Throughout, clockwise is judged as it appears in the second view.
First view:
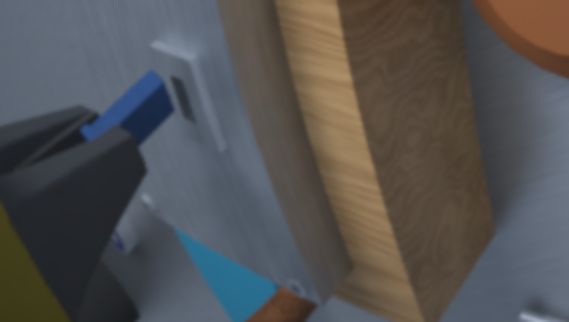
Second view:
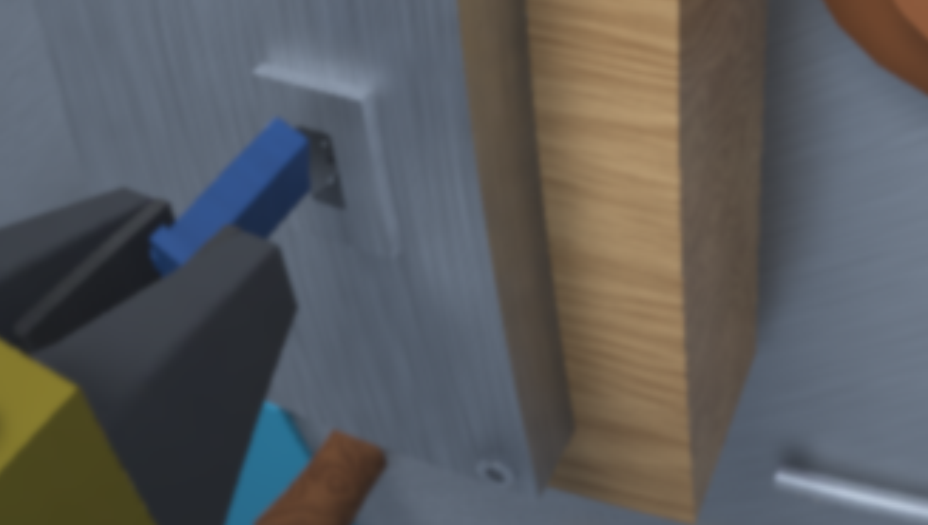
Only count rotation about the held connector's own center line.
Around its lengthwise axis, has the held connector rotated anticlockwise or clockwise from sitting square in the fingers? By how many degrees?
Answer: clockwise, 22 degrees
